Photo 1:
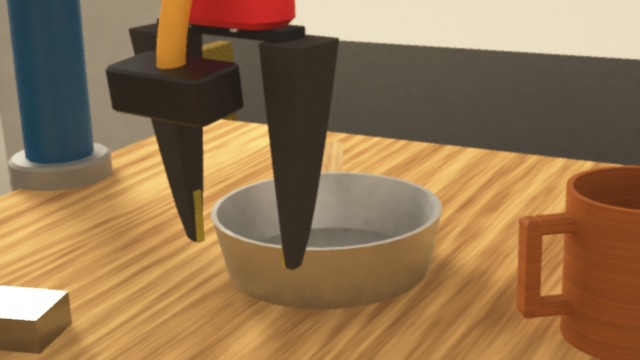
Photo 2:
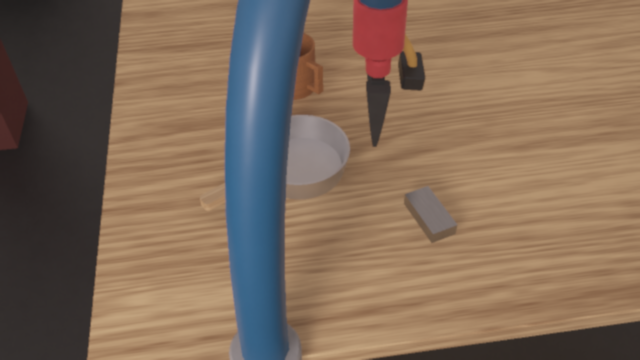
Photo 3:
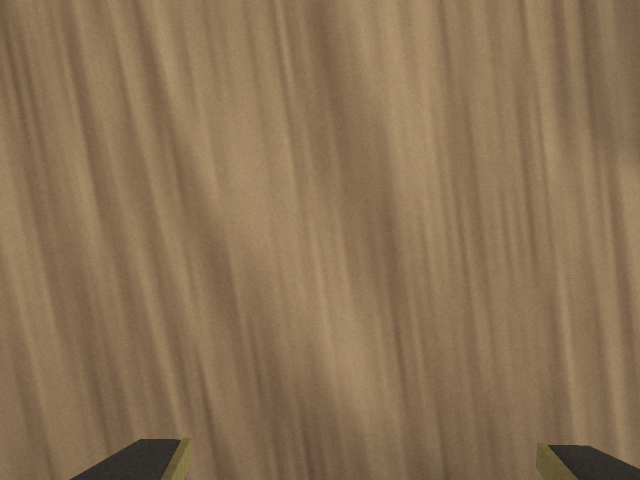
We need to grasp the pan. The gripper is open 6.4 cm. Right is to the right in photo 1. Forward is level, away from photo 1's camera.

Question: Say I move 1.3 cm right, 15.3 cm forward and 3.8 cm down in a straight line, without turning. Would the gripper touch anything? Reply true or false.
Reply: true
